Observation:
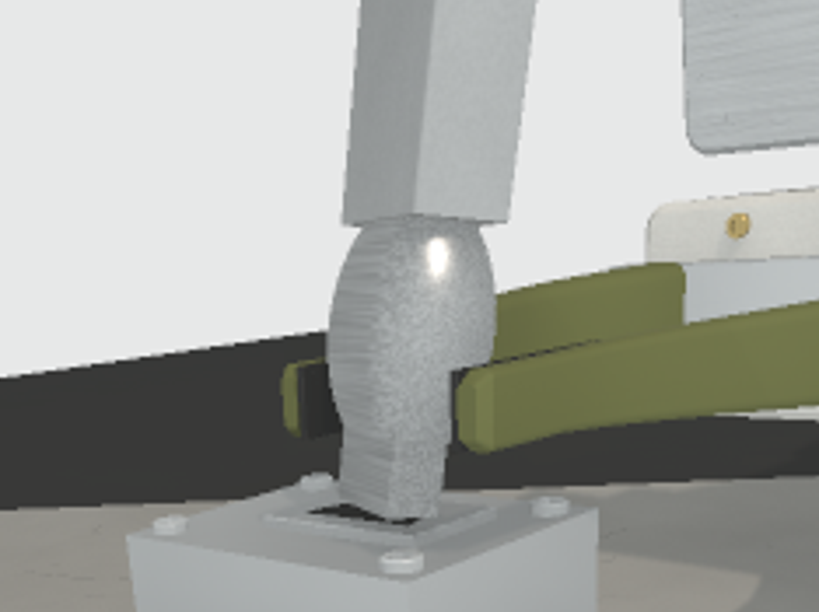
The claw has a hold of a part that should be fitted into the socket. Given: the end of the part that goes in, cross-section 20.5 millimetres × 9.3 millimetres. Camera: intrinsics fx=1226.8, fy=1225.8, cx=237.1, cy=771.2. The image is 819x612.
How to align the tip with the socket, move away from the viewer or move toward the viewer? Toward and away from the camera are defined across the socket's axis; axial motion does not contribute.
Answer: Away

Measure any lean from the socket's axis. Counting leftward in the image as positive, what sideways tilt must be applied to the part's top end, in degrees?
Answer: 9°

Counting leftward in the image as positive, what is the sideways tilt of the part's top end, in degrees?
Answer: -9°

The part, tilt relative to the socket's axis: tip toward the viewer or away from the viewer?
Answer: Toward

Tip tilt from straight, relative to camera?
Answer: 5° toward the camera.

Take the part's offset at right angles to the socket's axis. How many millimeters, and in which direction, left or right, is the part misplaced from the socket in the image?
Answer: 2.1 mm, right

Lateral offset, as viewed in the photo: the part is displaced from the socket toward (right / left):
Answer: Right

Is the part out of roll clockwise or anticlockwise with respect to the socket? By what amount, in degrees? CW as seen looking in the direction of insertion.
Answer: 28° clockwise

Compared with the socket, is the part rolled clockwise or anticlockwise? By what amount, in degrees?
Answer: 28° clockwise

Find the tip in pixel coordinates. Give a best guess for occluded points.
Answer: (389, 509)

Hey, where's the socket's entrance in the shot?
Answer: (376, 511)

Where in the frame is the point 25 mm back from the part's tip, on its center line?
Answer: (407, 334)

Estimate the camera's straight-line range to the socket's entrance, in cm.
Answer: 20.5 cm

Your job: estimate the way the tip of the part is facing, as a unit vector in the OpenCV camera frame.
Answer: [-0.06, 0.94, 0.34]

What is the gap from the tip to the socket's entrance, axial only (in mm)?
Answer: 3.3

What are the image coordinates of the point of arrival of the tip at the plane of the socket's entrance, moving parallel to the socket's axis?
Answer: (390, 531)
